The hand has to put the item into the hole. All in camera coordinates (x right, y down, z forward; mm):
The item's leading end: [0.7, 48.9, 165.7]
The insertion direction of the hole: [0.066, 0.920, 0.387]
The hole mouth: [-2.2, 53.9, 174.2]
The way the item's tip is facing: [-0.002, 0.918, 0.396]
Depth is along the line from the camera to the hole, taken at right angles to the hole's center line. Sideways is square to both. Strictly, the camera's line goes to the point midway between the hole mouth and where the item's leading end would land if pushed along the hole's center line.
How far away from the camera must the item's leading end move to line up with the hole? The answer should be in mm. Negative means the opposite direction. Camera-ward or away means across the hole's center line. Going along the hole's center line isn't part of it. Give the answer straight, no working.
6.1

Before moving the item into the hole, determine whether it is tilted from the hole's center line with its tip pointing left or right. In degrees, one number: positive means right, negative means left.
-4

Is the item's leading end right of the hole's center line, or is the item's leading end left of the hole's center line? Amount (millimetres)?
Right, 3.0 mm

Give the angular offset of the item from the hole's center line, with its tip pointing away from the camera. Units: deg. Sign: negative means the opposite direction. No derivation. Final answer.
1
